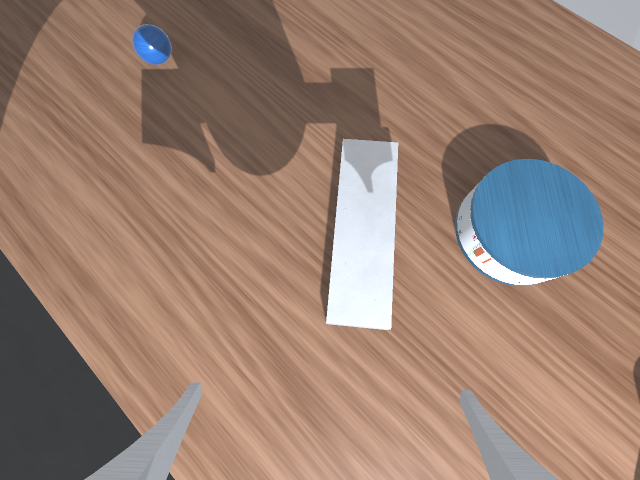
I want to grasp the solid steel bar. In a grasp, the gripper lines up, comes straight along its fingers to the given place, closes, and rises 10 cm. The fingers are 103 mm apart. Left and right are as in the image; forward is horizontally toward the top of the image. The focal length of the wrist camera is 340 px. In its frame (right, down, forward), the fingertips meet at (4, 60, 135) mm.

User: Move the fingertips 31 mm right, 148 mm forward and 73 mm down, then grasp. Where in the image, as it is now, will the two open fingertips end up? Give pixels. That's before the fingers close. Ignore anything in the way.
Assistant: (299, 155) and (442, 155)

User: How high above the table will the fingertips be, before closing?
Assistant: 34 mm

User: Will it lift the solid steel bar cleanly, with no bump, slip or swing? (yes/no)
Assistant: no
